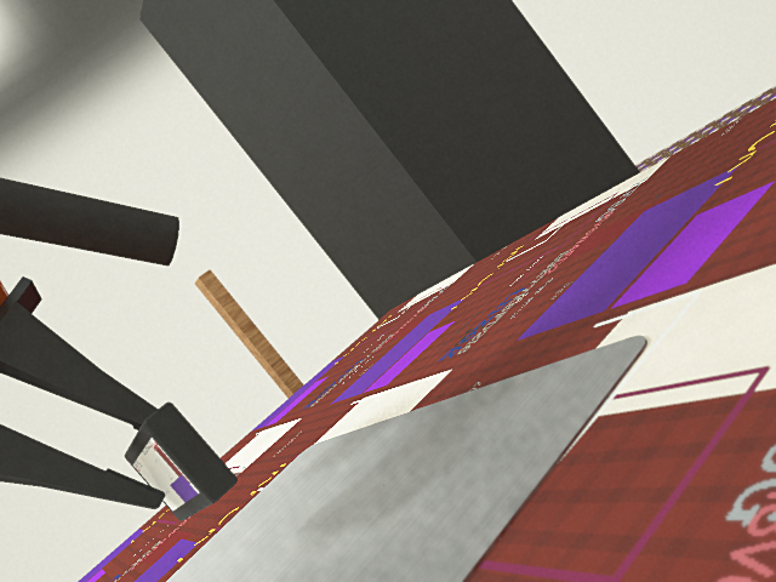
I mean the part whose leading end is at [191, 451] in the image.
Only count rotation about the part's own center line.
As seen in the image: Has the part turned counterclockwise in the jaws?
no
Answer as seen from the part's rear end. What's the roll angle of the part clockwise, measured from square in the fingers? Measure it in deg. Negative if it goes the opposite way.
-22
